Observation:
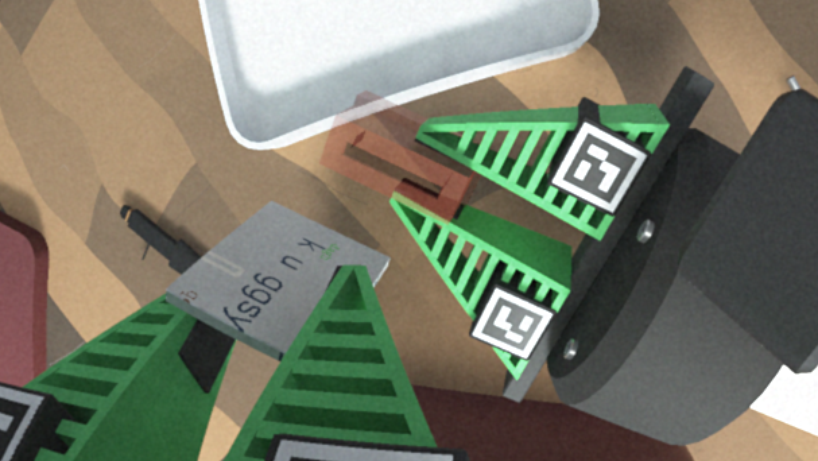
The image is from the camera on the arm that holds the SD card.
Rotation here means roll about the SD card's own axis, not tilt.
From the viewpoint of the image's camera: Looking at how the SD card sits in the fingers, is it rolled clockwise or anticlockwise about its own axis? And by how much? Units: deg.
28° clockwise
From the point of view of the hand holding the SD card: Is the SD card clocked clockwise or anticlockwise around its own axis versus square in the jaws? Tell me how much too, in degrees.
28° clockwise
